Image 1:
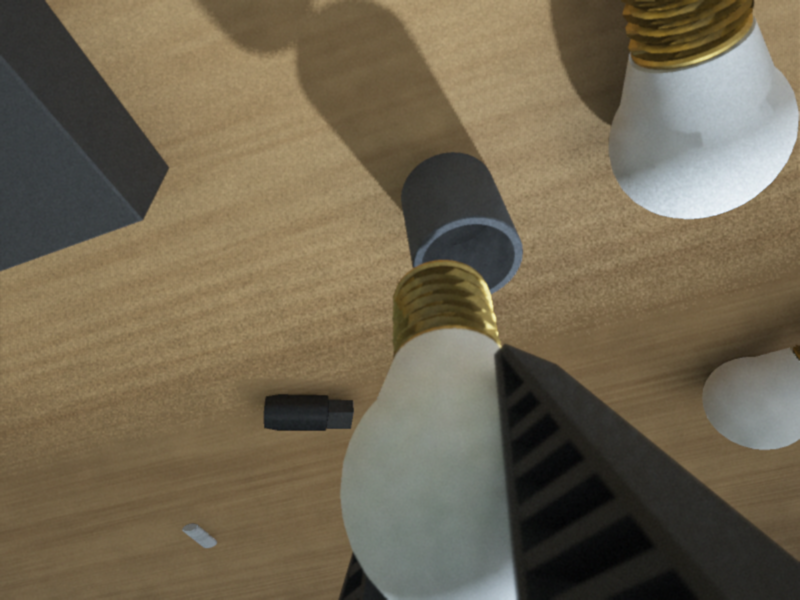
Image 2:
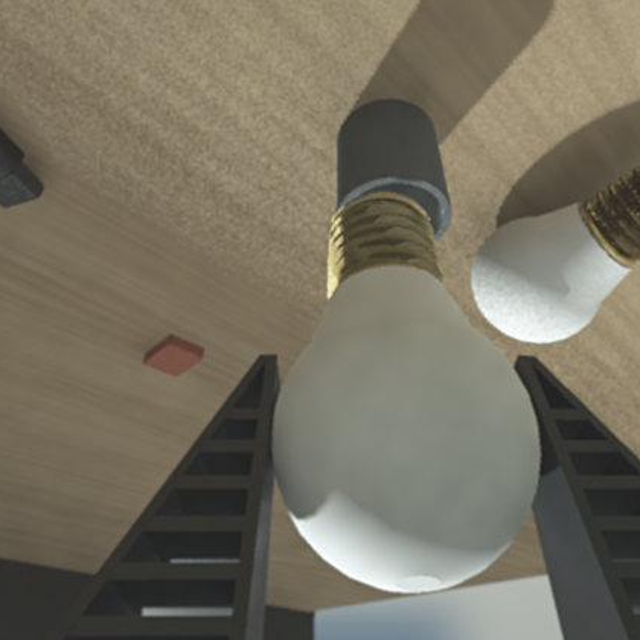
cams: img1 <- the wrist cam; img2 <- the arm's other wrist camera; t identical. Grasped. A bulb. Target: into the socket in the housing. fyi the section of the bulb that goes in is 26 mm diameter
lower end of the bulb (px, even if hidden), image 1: (440, 296)
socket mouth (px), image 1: (468, 263)
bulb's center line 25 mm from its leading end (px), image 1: (448, 366)
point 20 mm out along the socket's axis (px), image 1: (483, 312)
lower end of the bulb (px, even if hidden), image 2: (379, 230)
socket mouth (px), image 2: (393, 220)
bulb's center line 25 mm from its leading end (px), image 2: (387, 306)
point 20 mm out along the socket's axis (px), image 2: (399, 276)
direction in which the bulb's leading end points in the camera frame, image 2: [-0.01, -0.65, 0.76]
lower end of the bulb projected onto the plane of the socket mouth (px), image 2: (377, 197)
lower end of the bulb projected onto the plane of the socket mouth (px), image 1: (434, 266)
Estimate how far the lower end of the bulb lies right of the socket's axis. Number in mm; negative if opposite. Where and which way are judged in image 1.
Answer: -9.6
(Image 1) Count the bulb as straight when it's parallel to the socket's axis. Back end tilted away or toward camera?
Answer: toward
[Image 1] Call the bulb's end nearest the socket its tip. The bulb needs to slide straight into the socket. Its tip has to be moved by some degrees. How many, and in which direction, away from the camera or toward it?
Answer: 5 degrees, toward the camera.
